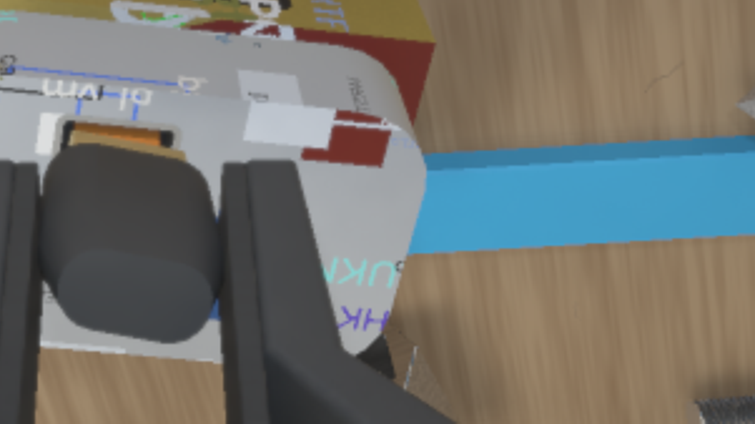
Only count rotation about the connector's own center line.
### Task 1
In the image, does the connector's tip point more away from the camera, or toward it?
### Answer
Away
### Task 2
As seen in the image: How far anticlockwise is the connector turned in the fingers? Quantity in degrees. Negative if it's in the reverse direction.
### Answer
-12
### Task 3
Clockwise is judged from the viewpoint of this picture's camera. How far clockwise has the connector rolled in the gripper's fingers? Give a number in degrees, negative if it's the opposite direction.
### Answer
12
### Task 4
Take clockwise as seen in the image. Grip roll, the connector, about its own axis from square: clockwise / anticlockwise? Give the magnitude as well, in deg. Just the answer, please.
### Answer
Clockwise, 12°
